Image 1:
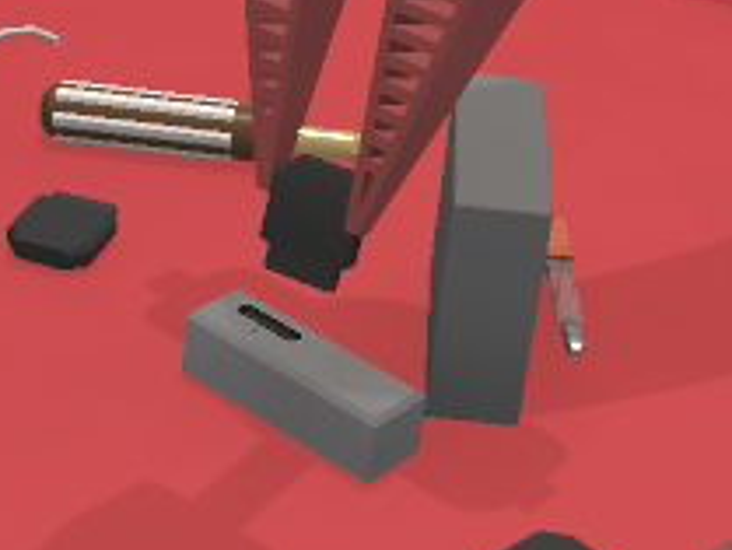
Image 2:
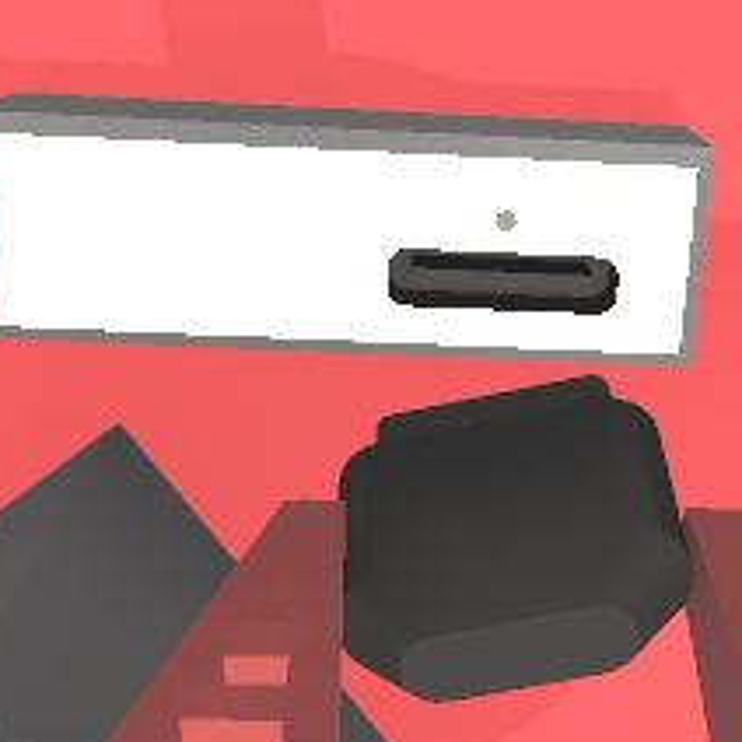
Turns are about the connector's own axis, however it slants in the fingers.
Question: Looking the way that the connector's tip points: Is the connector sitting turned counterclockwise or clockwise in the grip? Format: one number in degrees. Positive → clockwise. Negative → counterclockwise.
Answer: -15
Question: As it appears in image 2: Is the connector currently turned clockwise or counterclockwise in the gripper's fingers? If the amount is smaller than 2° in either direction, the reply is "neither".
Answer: Counterclockwise
